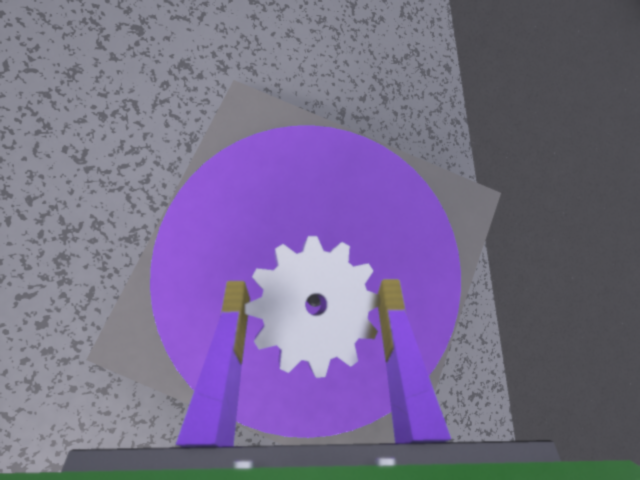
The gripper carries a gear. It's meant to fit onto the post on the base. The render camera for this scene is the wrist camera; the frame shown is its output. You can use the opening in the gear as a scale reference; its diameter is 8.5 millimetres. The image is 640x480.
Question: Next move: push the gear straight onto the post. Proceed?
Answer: Not yet. Swing the gear's back end 6.1° left, pivoting on its leading end. Shift the gear 2.4 mm right and 2.1 mm up in the image. Then guide it straight on.
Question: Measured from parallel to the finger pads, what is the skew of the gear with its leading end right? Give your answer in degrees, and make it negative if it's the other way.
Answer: -8.5
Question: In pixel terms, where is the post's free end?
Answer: (315, 298)
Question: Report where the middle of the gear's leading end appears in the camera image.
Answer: (310, 303)
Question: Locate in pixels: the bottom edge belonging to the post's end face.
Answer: (315, 304)
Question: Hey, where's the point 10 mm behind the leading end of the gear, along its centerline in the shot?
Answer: (314, 304)
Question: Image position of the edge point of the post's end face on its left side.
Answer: (309, 298)
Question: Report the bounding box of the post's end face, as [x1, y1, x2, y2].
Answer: [309, 292, 320, 304]
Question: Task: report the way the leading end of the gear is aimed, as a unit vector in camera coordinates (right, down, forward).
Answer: [-0.17, 0.17, 0.97]
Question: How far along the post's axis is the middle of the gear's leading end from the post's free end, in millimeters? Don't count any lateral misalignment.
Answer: Hard to tell when looking along the axis: probably 0 to 15 mm. A look from the side would help.
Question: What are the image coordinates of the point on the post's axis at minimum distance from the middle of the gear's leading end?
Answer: (316, 298)
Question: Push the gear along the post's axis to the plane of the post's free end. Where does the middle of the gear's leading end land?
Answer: (309, 303)
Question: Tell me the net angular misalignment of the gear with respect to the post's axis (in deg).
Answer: 6.1
